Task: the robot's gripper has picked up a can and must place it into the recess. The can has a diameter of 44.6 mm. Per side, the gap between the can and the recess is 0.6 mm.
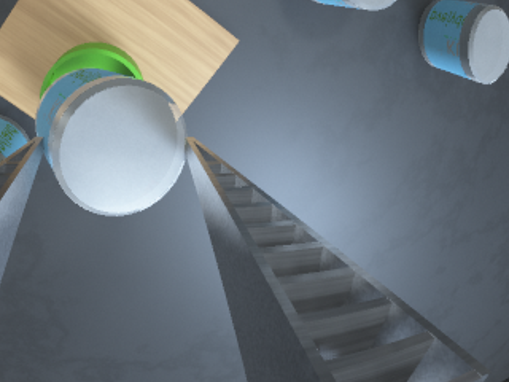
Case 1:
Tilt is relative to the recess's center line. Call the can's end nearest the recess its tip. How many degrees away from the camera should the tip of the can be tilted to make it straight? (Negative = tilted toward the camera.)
-11°

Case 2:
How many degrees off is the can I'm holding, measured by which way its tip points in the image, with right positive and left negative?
-16°

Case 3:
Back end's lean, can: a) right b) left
a

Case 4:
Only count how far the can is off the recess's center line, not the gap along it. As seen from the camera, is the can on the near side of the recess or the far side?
far
